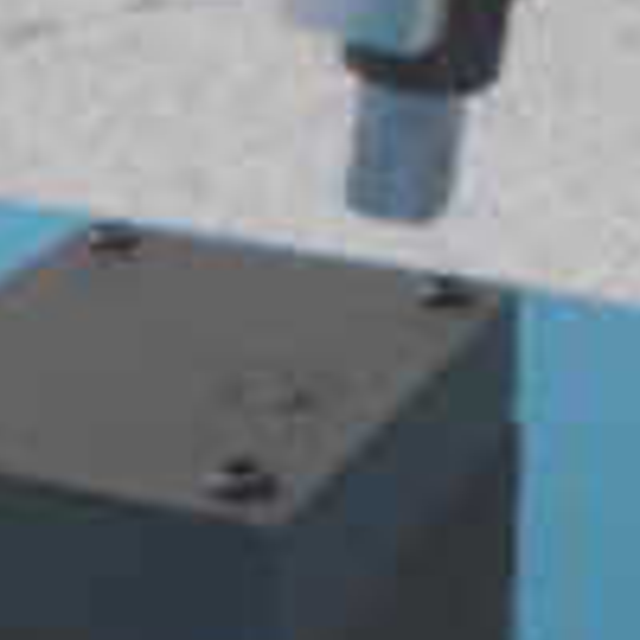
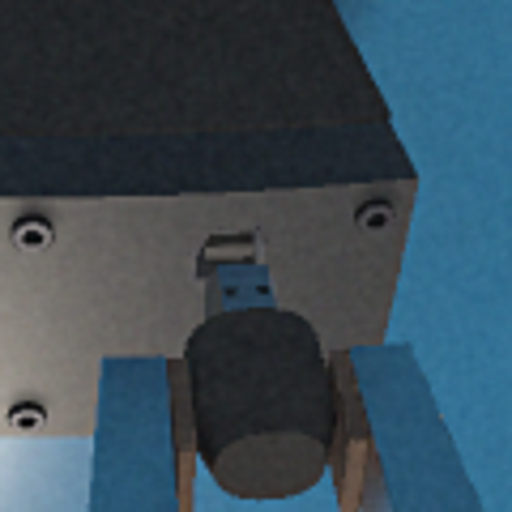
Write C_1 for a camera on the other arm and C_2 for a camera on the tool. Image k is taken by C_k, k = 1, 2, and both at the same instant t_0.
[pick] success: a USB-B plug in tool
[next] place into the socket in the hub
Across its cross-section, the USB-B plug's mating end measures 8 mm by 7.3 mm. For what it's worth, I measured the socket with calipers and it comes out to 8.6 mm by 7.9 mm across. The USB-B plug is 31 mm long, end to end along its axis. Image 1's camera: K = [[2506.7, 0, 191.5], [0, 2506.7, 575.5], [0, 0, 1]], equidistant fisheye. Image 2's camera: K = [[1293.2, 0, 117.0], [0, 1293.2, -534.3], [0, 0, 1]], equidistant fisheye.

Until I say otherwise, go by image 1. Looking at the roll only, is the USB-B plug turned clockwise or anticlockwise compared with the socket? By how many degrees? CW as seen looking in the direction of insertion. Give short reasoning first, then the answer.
Across its tip, its midline runs from (358, 199) to (439, 220)
Matched to the socket, that would run from (359, 199) to (438, 220)
So it's rolled about 2° anticlockwise
=> 2° anticlockwise

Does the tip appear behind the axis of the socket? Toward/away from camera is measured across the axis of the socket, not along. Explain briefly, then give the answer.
Image 1: tip at (398, 210), socket at (279, 389)
Image 2: tip at (240, 287), socket at (230, 255)
Let g be the gap along the axis, d the offset away from image 1's camera, and s the offset to the right in image 1
s ≈ 10.4 mm
In image 1 it looks 15.0 mm out along the axis: 0.91 g + 0.41 d - 0.01 s = 15.0
In image 2 it looks 0.1 mm across the axis (right is positive): -0.99 d - 0.13 s = 0.1
Solving: g = 17.3 mm, d = -1.5 mm
=> no

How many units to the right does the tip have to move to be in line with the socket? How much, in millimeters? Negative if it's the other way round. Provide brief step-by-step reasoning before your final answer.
Tip at (398, 210), socket at (279, 389)
Gap along the axis ≈ 17.3 mm
Pushed straight in, it lands at (397, 396)
Its miss has a component of 118.4 px to the right
Scale that way ≈ 11.43 px/mm
Offset = 118.4 / 11.43 = 10.4 mm
=> -10.4

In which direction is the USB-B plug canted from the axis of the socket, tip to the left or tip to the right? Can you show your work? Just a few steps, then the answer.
Tip at (398, 210)
10 mm back along its center line: (416, 97)
If it were straight, that would be at (399, 97)
The difference has a component of 17.1 px to the right
At about 12.04 px/mm, that's 17.1 / 12.04 = 1.4 mm
Its back end leans asin(1.4 / 10) = 8° that way, so its tip points to the left
=> left
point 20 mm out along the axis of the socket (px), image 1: (275, 174)
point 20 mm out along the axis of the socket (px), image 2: (259, 359)
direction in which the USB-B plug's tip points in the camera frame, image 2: [-0.01, 0.00, 1.00]
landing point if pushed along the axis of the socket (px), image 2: (215, 199)
